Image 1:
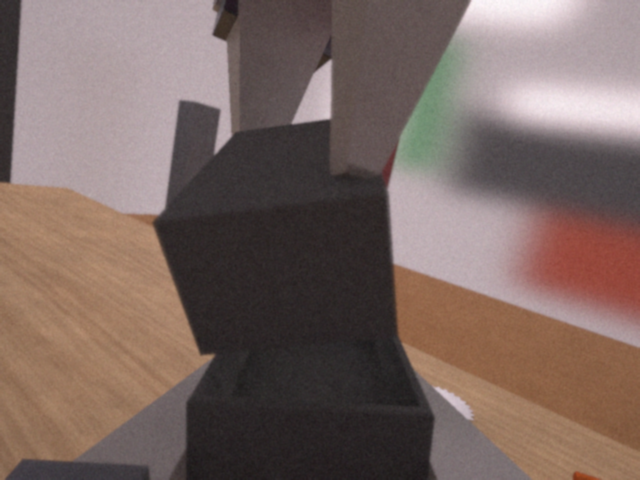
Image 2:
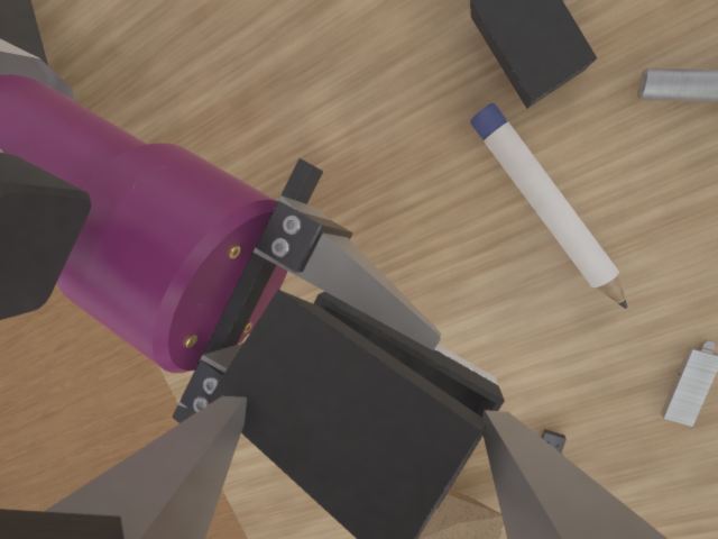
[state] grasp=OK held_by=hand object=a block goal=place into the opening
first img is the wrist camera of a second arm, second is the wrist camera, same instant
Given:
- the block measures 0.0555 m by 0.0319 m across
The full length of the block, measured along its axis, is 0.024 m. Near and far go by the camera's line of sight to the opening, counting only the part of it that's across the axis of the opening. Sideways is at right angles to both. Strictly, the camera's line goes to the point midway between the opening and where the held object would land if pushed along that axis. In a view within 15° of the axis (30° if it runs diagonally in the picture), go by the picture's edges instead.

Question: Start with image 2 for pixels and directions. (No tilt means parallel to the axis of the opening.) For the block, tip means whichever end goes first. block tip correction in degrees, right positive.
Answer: -15.7

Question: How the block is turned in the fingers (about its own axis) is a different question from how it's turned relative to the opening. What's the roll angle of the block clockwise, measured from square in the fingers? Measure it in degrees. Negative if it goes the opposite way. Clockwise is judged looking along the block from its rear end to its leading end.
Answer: 31.1

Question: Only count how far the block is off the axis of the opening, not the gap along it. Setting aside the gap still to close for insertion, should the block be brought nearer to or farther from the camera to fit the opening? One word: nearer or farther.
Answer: farther

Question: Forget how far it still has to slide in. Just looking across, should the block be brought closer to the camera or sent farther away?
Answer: farther away

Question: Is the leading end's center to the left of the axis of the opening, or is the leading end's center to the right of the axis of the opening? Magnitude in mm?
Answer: Left, 3 mm

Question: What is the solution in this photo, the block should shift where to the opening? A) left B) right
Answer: B

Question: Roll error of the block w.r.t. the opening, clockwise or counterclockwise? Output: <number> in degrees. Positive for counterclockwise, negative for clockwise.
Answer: -1.2

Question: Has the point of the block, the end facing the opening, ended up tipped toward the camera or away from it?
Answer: Away from it

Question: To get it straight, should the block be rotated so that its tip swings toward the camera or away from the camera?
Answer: Toward the camera

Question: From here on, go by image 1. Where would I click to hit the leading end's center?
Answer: [306, 260]

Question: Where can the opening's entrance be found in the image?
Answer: [315, 330]

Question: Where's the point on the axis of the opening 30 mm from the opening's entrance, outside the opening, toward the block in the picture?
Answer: [322, 202]

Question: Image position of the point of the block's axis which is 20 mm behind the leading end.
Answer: [290, 172]

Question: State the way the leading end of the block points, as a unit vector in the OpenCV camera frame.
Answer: [0.14, 0.88, 0.46]

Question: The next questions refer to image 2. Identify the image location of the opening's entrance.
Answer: [377, 401]

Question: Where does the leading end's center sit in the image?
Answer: [364, 410]

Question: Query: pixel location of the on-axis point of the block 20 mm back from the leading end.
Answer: [335, 413]

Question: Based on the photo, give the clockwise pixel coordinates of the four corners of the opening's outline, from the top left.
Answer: [320, 302], [496, 403], [435, 501], [268, 400]

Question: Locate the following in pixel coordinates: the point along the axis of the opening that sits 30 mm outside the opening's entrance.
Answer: [360, 446]

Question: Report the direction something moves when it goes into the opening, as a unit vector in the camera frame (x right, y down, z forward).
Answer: [0.17, -0.08, 0.98]

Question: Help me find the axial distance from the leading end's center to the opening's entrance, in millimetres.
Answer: 17 mm

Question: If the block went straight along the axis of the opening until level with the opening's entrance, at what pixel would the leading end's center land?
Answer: [373, 388]

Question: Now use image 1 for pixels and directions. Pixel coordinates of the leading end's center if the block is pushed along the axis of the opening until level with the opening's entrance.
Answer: [302, 335]

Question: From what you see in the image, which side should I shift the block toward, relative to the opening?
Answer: The right

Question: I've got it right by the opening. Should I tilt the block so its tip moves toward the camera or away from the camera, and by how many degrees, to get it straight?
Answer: Tip toward the camera, 17.4°
